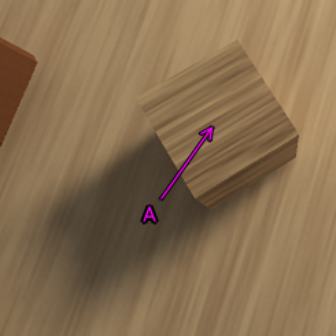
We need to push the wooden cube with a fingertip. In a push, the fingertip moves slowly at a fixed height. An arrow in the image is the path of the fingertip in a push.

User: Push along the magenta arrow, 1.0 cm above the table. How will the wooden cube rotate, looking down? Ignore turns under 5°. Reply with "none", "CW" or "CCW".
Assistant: CW
